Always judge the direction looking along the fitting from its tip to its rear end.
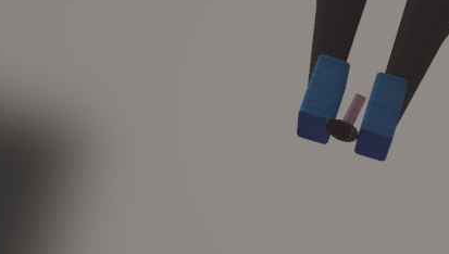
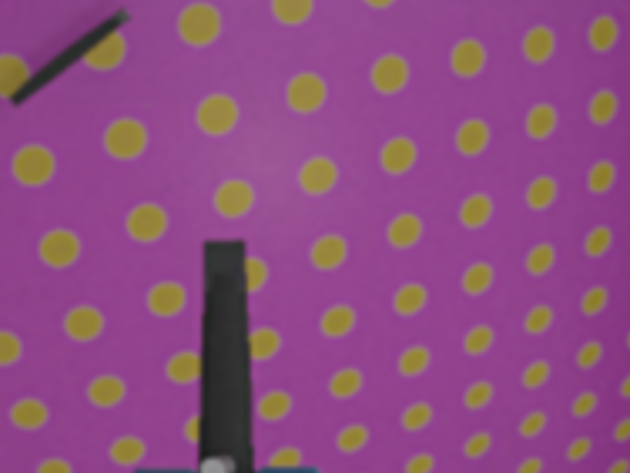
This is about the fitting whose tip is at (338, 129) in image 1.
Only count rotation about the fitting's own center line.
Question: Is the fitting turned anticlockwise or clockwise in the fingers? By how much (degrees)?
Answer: 10° clockwise
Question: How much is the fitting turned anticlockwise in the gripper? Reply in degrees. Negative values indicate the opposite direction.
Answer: -10
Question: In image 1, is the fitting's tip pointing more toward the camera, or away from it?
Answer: Toward
